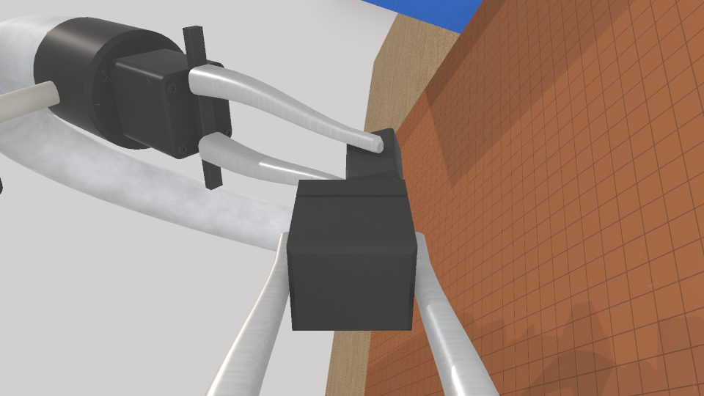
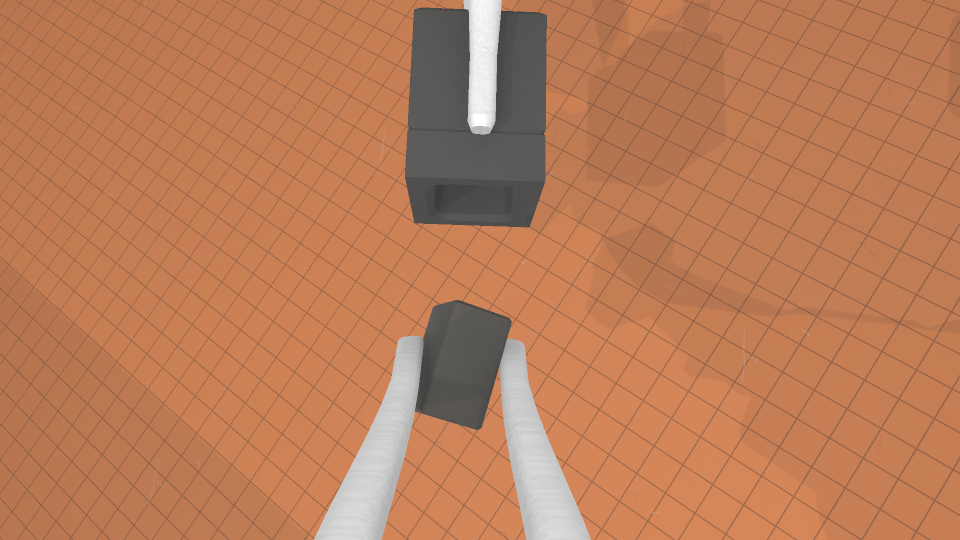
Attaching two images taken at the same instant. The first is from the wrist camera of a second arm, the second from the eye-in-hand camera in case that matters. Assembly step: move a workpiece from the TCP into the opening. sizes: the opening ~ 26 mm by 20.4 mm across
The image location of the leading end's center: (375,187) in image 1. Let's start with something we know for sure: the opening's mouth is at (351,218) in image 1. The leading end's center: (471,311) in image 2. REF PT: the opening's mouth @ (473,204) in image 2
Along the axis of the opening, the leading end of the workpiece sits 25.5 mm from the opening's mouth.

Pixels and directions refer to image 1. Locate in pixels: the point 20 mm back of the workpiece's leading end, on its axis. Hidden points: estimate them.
(374,157)

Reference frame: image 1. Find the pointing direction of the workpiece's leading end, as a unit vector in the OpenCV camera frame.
[-0.01, 0.68, -0.73]

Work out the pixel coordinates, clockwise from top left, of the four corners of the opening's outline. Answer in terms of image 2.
(430,185), (518,189), (510,220), (434,218)

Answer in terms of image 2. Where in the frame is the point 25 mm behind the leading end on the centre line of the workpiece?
(443,407)

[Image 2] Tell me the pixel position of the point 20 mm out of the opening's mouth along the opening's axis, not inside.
(470,282)

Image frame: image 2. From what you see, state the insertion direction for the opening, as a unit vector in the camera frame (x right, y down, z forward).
[0.03, -0.97, 0.22]

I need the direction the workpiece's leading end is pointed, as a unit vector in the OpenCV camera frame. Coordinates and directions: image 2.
[0.28, -0.94, 0.21]

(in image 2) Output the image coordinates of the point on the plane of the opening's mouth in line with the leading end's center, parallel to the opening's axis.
(474,215)

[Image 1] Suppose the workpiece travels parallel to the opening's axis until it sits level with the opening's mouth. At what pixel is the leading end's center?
(378,219)

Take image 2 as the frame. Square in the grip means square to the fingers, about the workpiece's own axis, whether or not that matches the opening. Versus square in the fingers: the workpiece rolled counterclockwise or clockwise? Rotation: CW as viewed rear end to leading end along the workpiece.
clockwise

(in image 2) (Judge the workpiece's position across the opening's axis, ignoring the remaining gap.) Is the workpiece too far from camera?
Yes

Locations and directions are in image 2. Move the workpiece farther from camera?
No

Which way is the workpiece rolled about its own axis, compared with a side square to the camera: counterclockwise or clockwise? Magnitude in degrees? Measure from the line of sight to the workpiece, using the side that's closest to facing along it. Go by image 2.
clockwise, 16°

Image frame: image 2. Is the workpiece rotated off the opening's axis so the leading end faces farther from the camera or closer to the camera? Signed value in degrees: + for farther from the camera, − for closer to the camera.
0

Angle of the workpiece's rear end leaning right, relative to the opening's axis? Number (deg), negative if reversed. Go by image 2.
-15

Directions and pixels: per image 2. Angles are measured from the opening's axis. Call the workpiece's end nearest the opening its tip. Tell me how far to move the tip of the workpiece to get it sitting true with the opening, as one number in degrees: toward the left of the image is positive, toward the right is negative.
15°

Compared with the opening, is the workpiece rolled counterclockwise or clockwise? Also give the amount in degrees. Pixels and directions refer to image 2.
clockwise, 18°
